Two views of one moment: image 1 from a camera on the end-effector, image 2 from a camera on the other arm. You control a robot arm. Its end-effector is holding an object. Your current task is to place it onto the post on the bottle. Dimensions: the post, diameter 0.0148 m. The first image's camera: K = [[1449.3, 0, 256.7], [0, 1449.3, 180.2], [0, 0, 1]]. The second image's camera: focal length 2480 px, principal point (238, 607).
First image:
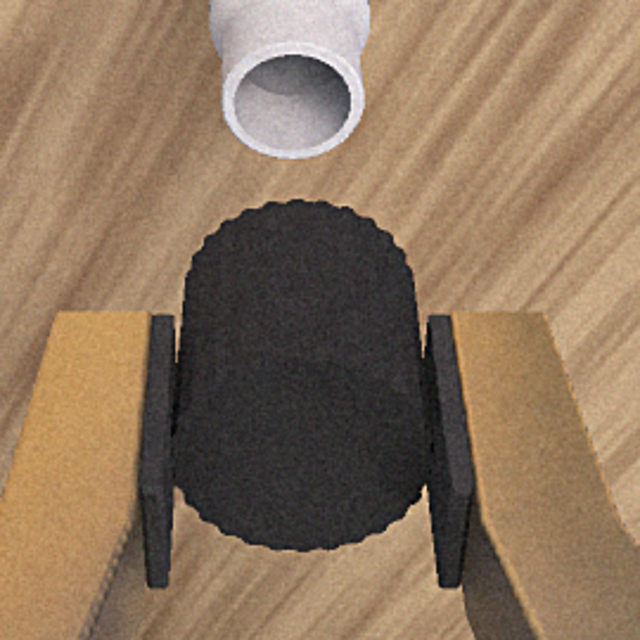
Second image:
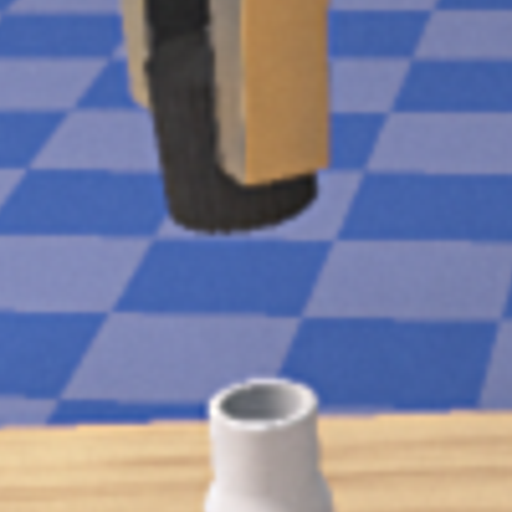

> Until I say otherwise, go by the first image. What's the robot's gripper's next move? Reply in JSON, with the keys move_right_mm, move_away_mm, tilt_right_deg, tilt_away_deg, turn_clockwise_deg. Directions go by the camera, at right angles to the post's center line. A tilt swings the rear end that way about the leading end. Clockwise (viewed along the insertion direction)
{"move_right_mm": -0.1, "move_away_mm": 0.7, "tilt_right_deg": 1, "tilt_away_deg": 5, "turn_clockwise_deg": 0}
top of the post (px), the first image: (292, 103)
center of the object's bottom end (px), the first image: (299, 293)
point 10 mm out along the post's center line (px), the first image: (294, 162)
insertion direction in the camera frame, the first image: [0.00, -0.62, 0.78]
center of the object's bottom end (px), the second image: (243, 200)
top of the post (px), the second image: (262, 403)
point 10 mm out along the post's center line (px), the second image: (258, 336)
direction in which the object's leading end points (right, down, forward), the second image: [0.14, 0.83, 0.55]
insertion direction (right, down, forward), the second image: [0.07, 0.86, 0.51]
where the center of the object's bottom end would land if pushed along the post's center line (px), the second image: (257, 404)
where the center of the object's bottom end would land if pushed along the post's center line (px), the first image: (292, 98)
